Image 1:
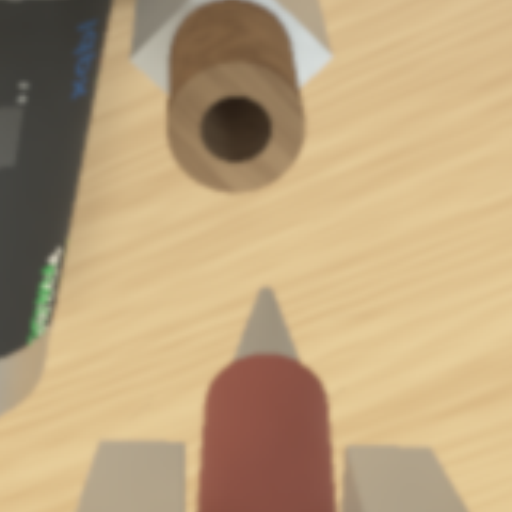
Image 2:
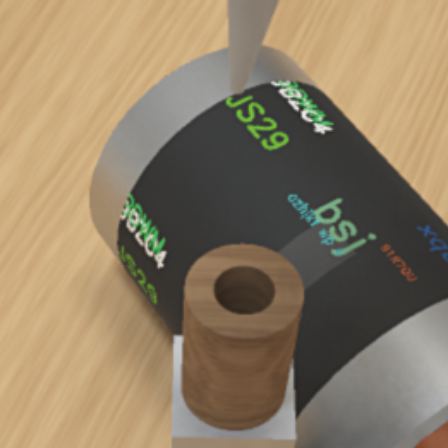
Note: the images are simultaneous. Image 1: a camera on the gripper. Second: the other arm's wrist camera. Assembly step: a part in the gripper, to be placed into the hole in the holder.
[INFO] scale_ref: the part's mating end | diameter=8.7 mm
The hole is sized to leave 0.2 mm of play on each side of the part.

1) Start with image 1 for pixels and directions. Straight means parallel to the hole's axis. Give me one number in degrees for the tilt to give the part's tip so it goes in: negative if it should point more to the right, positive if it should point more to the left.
+2.2°

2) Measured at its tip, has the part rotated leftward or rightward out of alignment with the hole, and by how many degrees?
Rightward, 2.2°

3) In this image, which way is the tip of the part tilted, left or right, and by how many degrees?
Right, 2.2 degrees

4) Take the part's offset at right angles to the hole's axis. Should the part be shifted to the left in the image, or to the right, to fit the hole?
It should be shifted to the left.

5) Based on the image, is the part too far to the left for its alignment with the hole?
No

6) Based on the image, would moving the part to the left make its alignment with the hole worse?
No

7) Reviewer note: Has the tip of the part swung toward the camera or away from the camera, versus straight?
The tip has swung 3.6° away from the camera.

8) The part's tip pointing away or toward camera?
away

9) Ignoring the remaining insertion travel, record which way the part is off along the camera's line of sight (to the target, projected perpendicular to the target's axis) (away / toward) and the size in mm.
Away, 3.1 mm
